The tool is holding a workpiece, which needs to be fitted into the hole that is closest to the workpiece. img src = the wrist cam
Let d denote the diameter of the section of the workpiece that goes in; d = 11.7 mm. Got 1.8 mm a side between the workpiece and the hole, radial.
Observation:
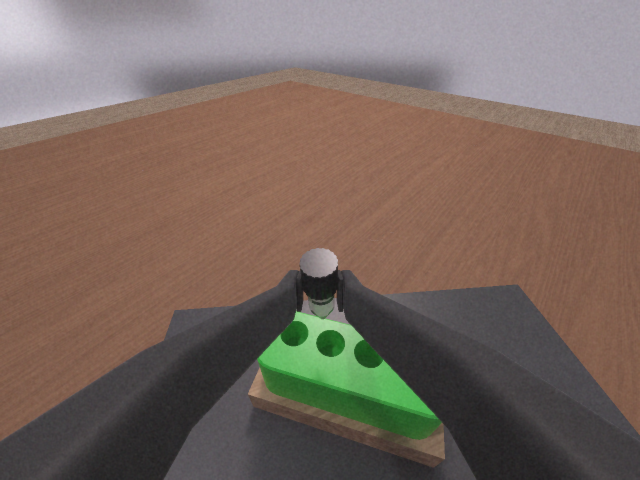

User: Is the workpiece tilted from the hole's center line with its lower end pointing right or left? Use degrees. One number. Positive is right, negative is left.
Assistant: 2.4
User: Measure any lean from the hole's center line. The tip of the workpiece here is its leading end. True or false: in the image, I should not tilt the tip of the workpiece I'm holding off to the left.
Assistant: False
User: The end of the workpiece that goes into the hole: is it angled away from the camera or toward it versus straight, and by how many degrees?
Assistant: Away from the camera, 3.5°
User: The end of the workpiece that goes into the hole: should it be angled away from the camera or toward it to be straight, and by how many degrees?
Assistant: Toward the camera, 3.5°
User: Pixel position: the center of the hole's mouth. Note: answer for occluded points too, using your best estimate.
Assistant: [330, 342]
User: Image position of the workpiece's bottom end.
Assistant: [322, 316]
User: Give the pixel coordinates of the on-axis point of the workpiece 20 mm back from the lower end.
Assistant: [320, 292]
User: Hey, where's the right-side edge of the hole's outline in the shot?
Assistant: [345, 343]
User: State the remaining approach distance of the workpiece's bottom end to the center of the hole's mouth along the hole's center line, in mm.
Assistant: 23.1 mm
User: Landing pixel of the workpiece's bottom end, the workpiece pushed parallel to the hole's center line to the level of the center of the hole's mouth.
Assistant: [322, 341]
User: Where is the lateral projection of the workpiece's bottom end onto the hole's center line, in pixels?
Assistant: [331, 318]
